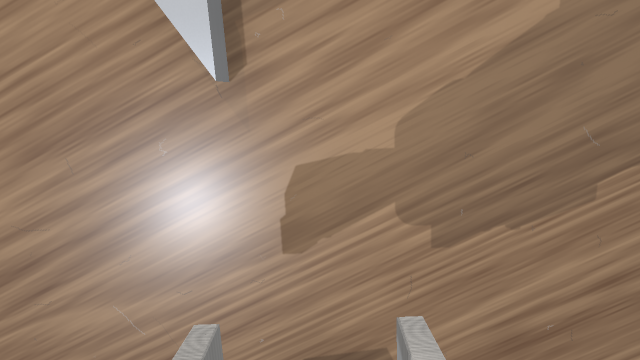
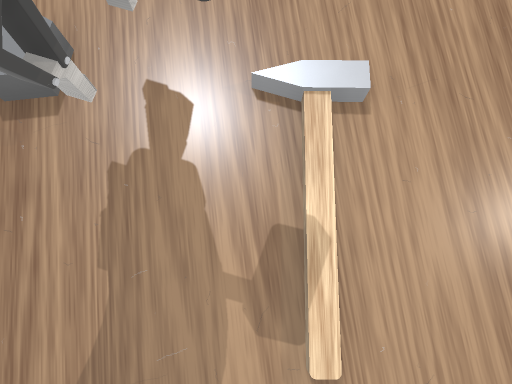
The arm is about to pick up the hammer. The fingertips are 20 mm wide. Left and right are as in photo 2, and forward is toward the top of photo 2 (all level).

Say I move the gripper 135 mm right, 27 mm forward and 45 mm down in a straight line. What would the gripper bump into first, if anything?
Nothing
